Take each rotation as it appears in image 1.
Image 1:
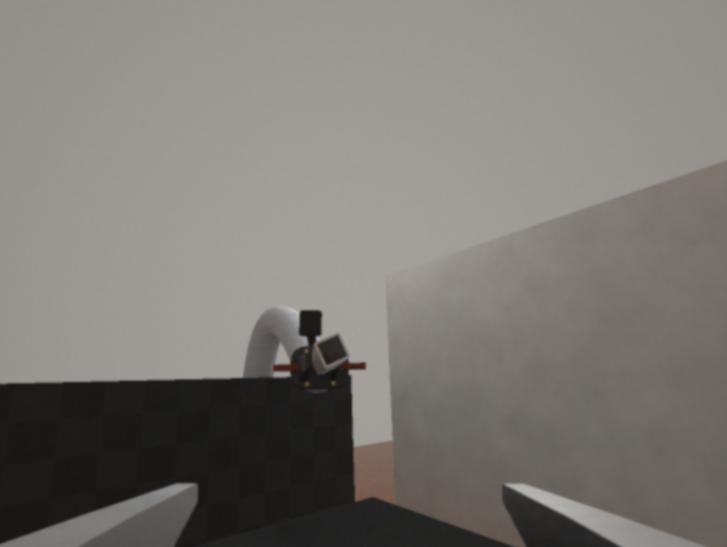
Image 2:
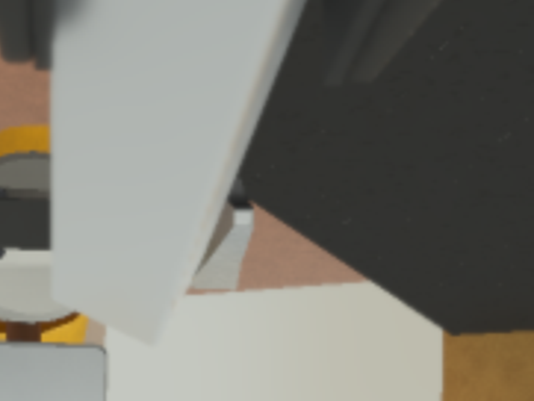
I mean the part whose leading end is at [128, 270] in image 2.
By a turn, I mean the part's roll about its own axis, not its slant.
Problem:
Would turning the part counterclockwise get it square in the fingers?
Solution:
No

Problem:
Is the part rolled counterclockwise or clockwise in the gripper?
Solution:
Counterclockwise
